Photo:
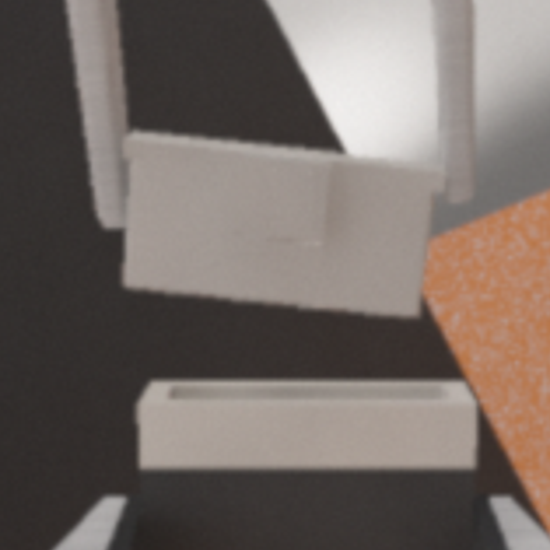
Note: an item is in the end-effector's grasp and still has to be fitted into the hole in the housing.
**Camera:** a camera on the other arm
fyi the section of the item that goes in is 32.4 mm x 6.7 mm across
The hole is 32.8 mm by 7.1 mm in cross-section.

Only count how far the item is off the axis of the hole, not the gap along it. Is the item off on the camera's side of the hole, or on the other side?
the camera's side

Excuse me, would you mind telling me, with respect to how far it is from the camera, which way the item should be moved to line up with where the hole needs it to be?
Farther from the camera

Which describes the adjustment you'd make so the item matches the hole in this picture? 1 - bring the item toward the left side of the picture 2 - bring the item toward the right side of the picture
2

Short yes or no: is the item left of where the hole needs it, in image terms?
Yes

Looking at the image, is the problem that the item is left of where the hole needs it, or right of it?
It's left of it.

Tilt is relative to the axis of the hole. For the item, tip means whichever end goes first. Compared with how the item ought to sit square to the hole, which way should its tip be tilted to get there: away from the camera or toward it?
Toward it

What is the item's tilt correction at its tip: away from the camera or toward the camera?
The tip needs 6° toward the camera.

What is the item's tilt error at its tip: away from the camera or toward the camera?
The tip is off by 6° away from the camera.

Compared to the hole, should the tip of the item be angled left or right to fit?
Right.

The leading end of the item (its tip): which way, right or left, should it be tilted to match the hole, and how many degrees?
Right, 6°

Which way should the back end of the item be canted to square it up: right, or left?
It should be canted left.
